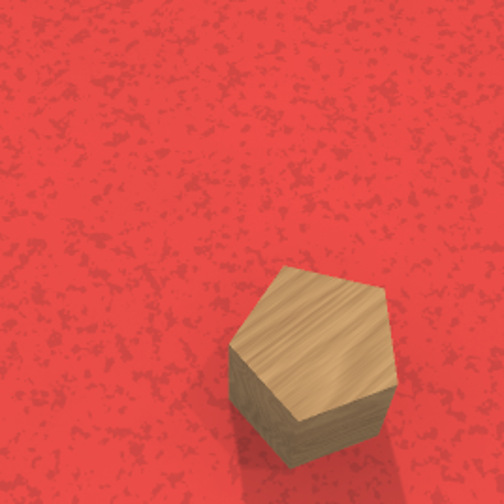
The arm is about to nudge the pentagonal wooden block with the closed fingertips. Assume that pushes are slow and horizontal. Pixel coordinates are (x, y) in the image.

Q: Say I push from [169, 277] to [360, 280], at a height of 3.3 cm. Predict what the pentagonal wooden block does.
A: It slides, and turns clockwise by about 50° (seen from above).
